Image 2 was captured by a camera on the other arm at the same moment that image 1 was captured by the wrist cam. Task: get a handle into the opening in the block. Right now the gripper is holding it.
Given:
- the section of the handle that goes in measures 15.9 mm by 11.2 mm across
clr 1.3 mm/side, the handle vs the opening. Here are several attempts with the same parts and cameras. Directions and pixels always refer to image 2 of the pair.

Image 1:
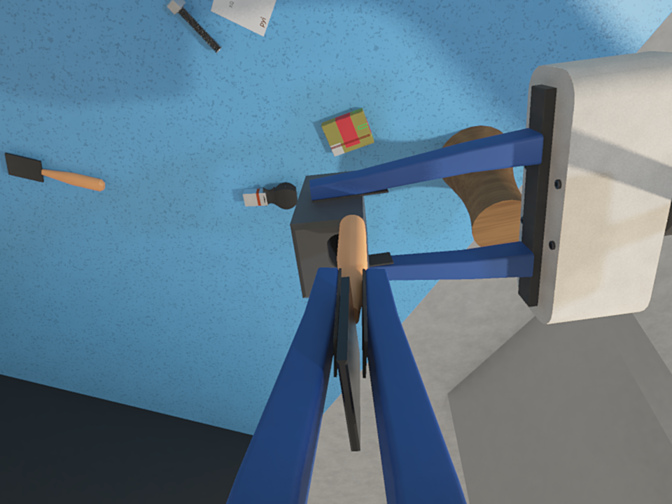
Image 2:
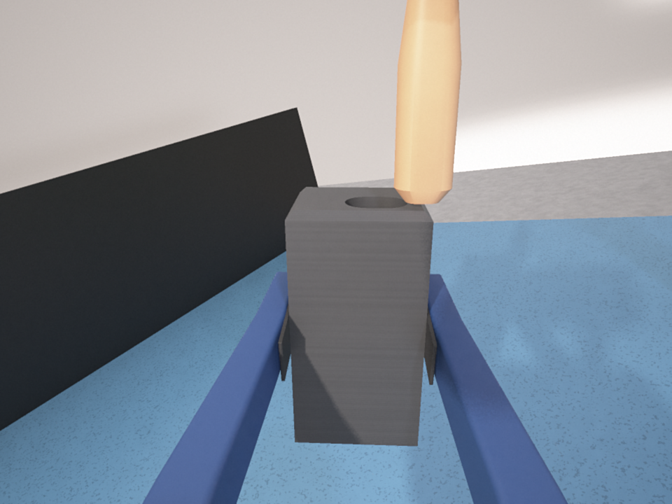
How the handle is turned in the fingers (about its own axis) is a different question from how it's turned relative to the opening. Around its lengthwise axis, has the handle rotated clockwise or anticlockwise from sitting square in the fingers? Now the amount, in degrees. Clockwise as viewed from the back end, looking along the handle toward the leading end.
Anticlockwise, 7°

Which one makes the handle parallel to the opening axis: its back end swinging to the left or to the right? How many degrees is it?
0°

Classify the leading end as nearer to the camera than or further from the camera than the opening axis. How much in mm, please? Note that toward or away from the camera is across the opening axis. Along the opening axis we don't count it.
Nearer, 6 mm

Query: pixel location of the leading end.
(422,201)

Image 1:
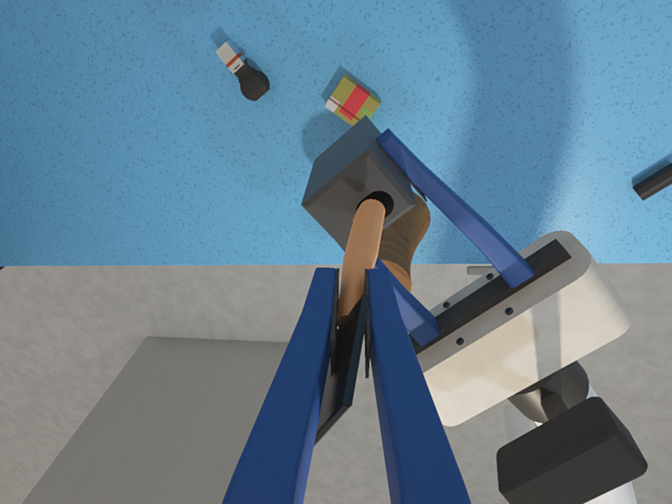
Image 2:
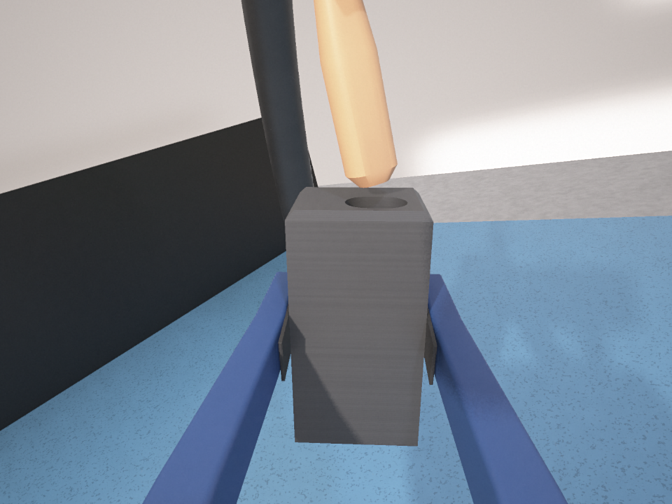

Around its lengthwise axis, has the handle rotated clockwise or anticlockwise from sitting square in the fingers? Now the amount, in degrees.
Clockwise, 25°

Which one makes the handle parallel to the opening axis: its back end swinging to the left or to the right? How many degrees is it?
Right, 12°

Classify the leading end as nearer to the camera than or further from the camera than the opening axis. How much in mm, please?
Further, 2 mm

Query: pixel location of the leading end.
(374,182)

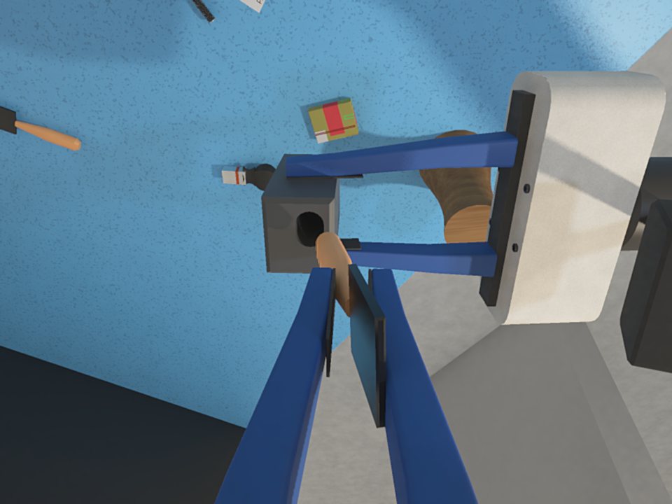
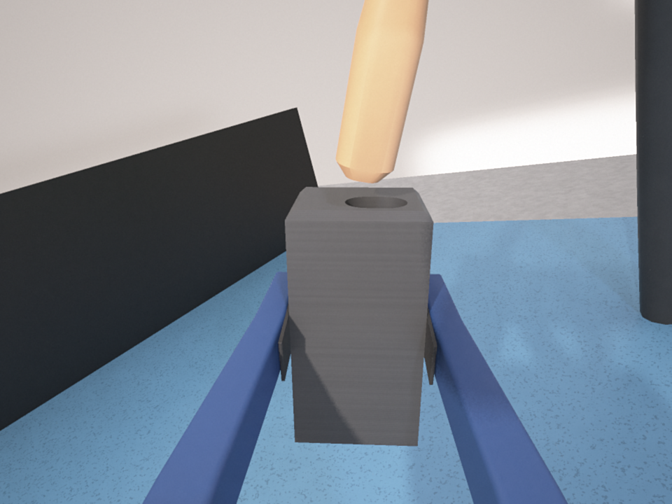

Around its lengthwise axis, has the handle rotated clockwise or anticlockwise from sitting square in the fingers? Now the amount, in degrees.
Anticlockwise, 3°

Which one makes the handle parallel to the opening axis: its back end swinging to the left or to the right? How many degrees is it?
Left, 10°

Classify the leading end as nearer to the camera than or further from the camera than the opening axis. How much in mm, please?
Nearer, 9 mm

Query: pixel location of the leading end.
(362,177)

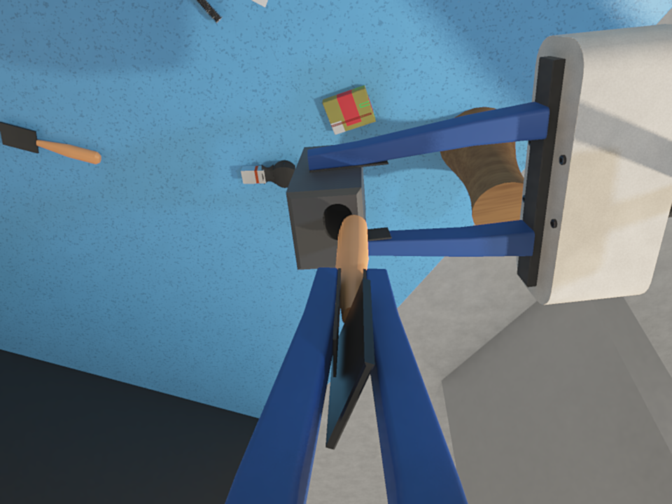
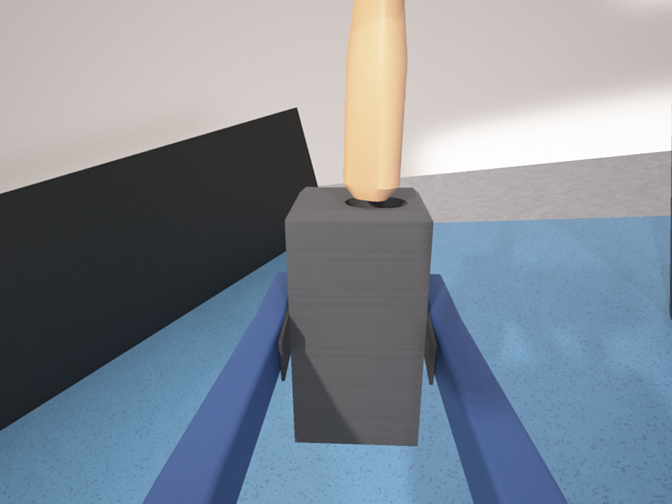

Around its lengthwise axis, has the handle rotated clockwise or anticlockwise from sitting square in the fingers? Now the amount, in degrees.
Clockwise, 18°

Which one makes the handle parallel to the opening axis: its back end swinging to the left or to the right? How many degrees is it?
Left, 1°

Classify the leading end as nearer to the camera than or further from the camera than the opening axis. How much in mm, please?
Nearer, 7 mm

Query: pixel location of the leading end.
(370,197)
